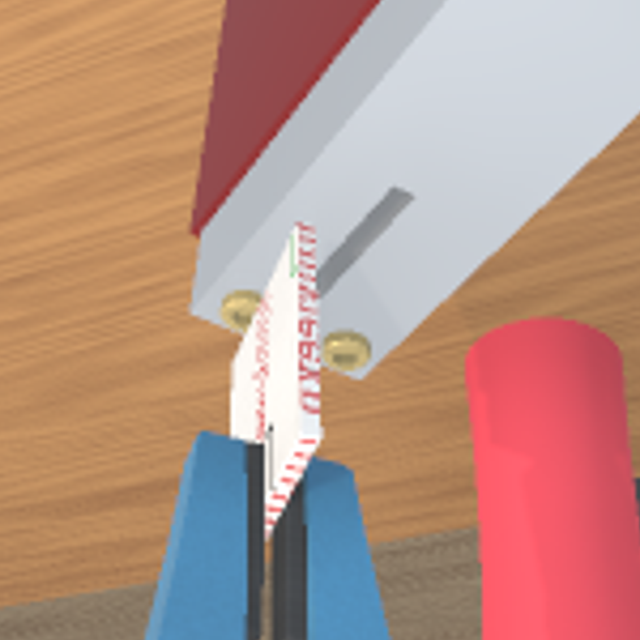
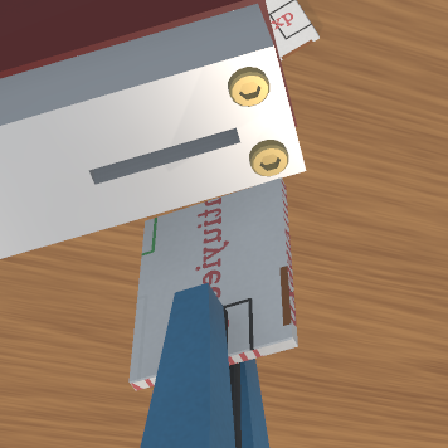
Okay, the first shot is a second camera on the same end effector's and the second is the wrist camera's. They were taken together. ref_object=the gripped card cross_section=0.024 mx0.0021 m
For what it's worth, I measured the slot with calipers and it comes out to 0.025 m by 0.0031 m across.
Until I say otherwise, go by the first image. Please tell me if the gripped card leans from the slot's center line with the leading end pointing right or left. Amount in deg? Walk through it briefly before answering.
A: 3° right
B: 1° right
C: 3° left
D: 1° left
Leading end at (272, 296)
30 mm back along its center line: (269, 499)
If it were straight, that would be at (251, 523)
The difference has a component of 17.7 px right
At about 9.85 px/mm, that's 17.7 / 9.85 = 1.8 mm
Its back end leans asin(1.8 / 30) = 3° that way, so its leading end points left
Answer: C

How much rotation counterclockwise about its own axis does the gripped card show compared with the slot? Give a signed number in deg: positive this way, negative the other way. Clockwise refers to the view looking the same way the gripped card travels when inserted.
10

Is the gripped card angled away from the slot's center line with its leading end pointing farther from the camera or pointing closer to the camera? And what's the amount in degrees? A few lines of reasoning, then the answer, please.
If it were straight, the gripped card would be seen about 51° from end-on
It's seen about 42° from end-on
Its back end leans 51 - 42 = 9° closer to the camera, so its leading end points farther from the camera
Answer: 9° farther

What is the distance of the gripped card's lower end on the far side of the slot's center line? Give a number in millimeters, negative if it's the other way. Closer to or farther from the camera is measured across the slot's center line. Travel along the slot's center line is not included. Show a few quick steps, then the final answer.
The first image: leading end at (272, 296), slot at (349, 251)
The second image: leading end at (214, 203), slot at (165, 156)
Let g be the gap along the axis, d the offset away from the first image's camera, and s the offset to the right in the first image
s ≈ -9.0 mm
In the first image it looks 5.7 mm out along the axis: 0.75 g + 0.66 d + 0.02 s = 5.7
In the second image it looks 8.7 mm out along the axis: 0.6 g - 0.47 d - 0.65 s = 8.7
Solving: g = 6.2 mm, d = 1.9 mm
Answer: 1.9

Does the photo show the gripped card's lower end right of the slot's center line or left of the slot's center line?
Left

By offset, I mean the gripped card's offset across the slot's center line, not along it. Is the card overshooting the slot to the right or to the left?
left

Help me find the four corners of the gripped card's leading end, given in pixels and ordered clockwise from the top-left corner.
(297, 220), (314, 224), (248, 365), (232, 361)

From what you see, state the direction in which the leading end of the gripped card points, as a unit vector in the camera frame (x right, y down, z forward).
[0.02, -0.57, 0.82]

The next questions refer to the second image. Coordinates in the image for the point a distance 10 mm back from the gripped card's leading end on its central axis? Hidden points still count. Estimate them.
(213, 247)

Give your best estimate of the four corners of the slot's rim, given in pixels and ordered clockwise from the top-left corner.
(88, 170), (236, 127), (240, 142), (94, 184)

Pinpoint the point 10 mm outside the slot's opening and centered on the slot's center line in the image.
(171, 195)

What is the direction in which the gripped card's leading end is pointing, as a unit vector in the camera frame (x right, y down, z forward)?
[0.02, -0.57, 0.82]

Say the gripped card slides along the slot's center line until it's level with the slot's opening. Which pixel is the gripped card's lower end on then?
(209, 179)

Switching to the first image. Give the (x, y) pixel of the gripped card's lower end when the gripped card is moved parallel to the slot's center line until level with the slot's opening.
(275, 256)
